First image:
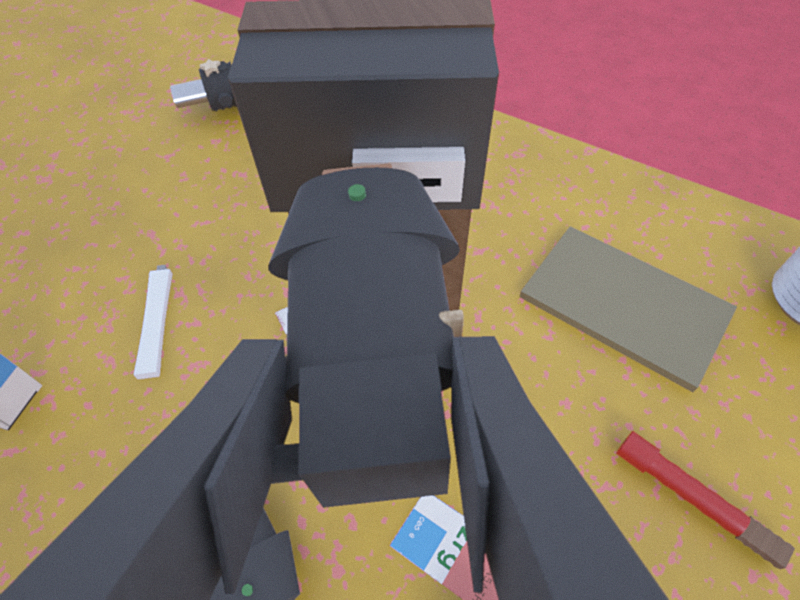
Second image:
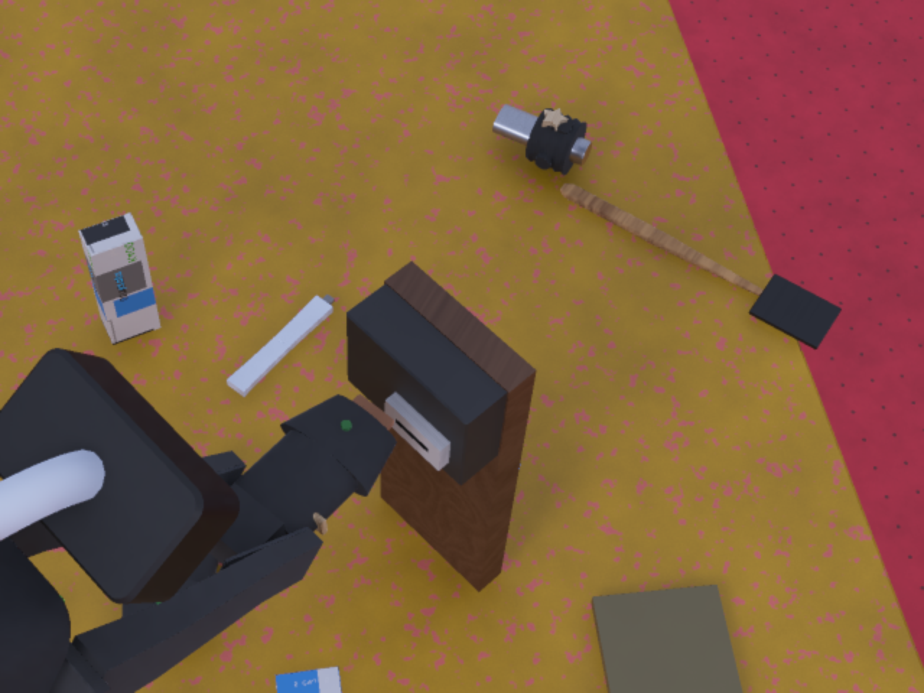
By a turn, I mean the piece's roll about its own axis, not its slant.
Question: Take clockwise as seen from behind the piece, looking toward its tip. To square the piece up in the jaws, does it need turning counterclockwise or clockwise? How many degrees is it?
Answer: 2° clockwise
